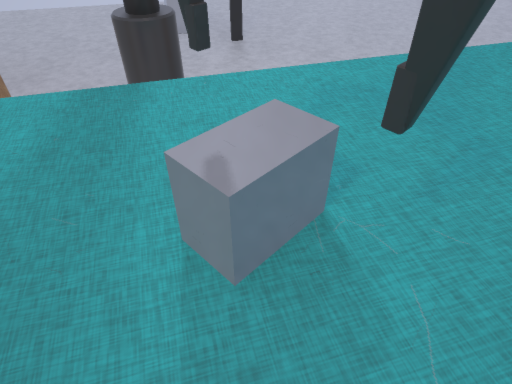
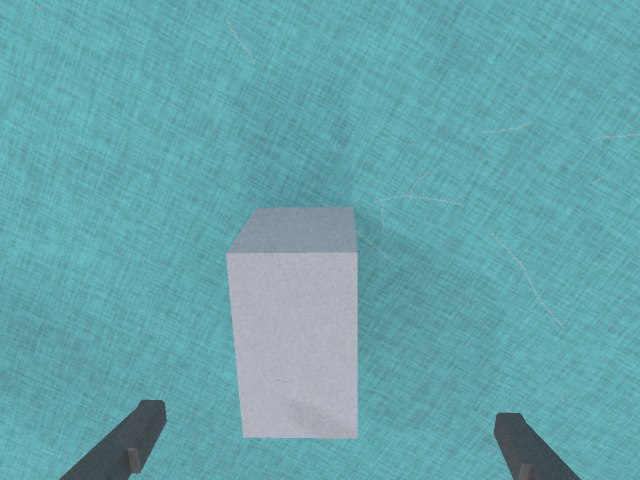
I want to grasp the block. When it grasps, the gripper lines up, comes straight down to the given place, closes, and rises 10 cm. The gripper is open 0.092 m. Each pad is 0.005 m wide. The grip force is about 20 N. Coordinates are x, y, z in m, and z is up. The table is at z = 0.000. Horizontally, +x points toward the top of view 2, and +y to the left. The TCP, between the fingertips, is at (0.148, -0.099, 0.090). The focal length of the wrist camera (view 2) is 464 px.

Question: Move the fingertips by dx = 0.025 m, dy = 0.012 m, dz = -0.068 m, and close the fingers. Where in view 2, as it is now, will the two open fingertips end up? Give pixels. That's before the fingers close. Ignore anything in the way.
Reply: (190, 246) and (418, 252)

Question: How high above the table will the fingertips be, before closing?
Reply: 0.022 m

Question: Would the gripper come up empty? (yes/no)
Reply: no
